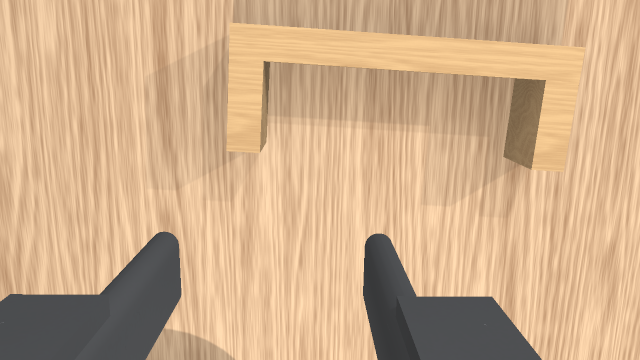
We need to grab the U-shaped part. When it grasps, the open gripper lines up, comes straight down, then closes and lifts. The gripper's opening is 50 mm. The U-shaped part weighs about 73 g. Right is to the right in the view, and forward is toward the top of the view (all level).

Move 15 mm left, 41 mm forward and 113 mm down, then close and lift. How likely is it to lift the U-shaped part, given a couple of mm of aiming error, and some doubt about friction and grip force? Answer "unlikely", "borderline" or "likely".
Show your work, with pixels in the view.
Open fingertips: (204, 94) and (310, 95)
Their height above the table: 16 mm
Way in: clear.
The fingers overlap it by 18 mm from their tips.
Width at the pads: 15 mm
Once gripped, the pads press on it head-on.
Weight: about 73 g
Center of mass: (398, 74), 72 mm horizontally from the middle of where it's gripped
The pads can hold that.
Answer: likely

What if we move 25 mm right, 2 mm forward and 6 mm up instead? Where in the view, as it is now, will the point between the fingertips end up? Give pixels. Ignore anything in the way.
(365, 269)

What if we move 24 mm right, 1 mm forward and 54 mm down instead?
(346, 210)

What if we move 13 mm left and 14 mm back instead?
(228, 315)

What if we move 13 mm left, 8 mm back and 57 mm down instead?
(251, 229)
